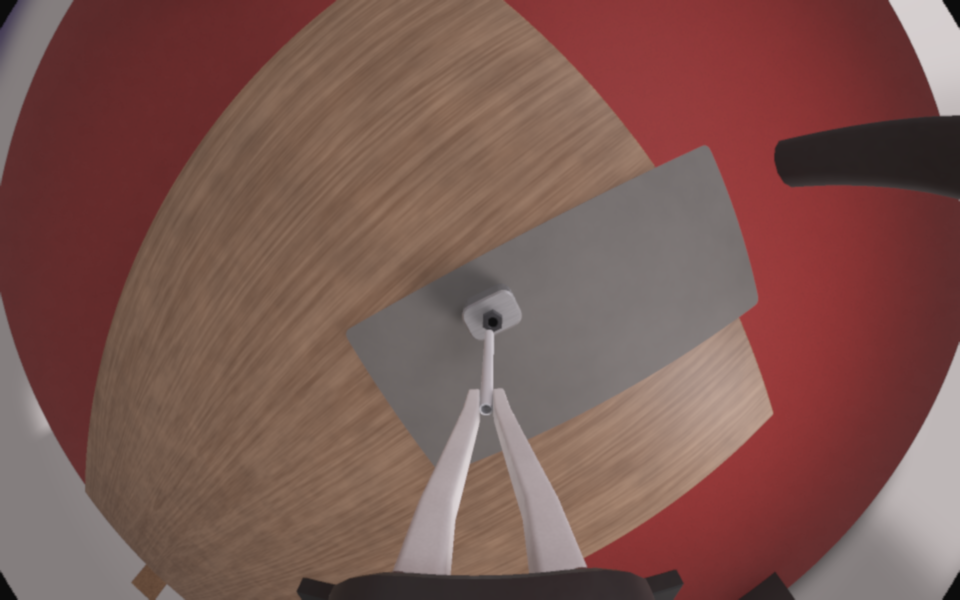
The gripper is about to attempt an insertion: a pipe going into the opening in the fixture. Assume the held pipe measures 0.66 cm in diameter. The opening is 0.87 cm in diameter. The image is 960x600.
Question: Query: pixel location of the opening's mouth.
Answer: [492, 322]

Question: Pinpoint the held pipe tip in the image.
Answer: [489, 333]

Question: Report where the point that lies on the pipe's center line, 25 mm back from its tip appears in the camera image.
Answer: [488, 344]

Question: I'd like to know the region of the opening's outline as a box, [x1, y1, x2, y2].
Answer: [487, 317, 497, 327]

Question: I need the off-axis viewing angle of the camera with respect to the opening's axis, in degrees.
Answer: 15

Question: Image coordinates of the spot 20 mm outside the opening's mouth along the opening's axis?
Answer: [493, 329]

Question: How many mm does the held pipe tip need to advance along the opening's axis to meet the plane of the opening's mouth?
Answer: Unclear from this far: probably 0 to 23 mm. A closer look would help.

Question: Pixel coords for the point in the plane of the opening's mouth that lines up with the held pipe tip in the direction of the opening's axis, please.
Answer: [488, 328]

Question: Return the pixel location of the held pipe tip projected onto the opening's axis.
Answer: [493, 327]

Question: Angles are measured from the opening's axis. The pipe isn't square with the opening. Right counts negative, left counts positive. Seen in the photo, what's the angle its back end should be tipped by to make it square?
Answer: -2°

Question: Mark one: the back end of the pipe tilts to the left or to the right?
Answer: left

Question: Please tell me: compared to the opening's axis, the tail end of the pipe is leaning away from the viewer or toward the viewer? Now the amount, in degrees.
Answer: 1° away

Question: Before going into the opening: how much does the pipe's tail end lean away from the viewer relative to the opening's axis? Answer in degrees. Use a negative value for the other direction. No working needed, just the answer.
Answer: 1

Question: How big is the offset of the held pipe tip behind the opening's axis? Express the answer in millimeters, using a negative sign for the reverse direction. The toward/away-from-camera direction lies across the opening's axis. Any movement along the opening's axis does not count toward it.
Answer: 4.5

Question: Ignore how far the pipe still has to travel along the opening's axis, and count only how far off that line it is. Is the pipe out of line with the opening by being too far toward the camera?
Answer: No
